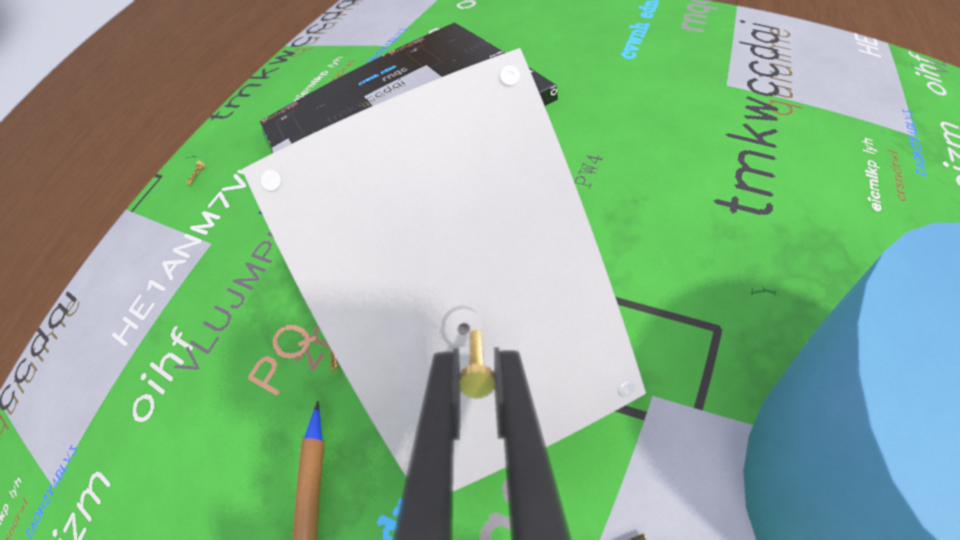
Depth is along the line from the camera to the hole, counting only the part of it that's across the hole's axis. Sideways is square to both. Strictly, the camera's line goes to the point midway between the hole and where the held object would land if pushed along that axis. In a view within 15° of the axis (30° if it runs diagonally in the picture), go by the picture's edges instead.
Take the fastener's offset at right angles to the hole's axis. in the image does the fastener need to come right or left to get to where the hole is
left
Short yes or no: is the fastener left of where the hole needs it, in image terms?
No
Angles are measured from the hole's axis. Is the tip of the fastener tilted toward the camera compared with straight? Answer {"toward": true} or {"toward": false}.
{"toward": true}
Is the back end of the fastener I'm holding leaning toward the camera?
No.
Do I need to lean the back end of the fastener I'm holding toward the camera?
Yes.
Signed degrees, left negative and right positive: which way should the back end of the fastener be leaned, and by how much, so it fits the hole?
+16°
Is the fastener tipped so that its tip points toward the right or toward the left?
Its tip points toward the right.
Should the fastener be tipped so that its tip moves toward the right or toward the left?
Its tip should move toward the left.
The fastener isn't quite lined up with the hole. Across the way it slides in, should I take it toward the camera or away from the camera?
away
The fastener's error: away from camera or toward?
Toward the camera.
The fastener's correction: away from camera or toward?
Away from the camera.
